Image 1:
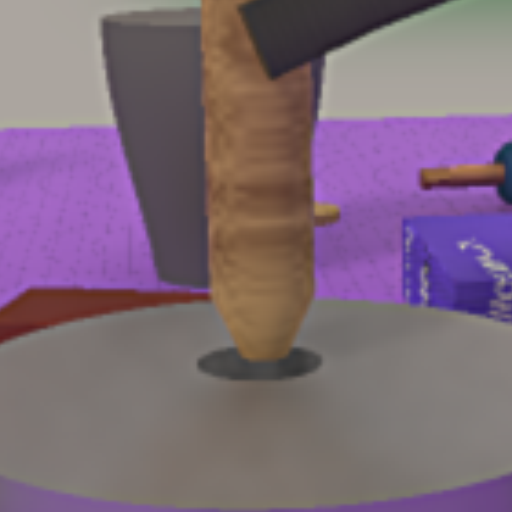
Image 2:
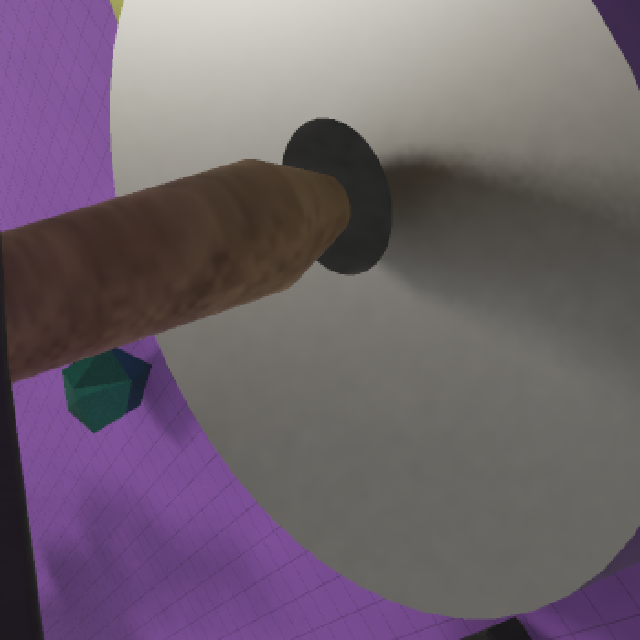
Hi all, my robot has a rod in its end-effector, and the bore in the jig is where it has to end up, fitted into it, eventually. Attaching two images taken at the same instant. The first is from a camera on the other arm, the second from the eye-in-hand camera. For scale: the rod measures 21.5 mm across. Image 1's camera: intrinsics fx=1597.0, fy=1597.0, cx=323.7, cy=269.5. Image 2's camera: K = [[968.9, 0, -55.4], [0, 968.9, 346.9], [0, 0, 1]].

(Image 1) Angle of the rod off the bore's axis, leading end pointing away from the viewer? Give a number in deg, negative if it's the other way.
-0.5
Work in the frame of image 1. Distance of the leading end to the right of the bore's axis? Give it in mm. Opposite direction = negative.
1.0
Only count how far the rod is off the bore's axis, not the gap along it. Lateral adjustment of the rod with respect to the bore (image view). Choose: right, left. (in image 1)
Left
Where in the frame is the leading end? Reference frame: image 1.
[264, 354]
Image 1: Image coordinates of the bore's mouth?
[260, 362]
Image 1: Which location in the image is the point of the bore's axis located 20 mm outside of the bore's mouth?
[257, 267]
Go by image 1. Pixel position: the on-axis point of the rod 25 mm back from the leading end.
[261, 234]
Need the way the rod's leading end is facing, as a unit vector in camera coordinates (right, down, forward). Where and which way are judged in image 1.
[0.02, 0.97, 0.23]
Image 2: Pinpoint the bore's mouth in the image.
[332, 197]
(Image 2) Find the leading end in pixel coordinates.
[328, 204]
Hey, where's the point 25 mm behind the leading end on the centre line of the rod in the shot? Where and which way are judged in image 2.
[194, 247]
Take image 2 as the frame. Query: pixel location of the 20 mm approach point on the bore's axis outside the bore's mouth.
[226, 232]
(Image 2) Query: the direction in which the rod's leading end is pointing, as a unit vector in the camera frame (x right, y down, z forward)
[0.92, -0.30, 0.24]
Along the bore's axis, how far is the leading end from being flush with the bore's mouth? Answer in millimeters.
1.6 mm
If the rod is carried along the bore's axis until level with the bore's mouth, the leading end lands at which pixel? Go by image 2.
[336, 201]
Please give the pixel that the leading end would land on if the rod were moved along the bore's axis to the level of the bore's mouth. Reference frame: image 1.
[264, 361]
